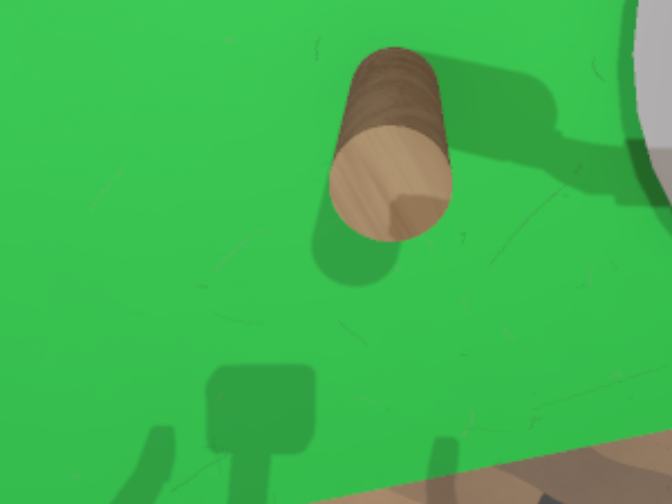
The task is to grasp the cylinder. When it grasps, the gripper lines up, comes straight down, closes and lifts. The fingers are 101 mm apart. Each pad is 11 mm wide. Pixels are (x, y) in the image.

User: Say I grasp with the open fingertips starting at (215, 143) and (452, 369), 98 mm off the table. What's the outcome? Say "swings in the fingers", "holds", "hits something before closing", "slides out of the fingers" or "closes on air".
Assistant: closes on air
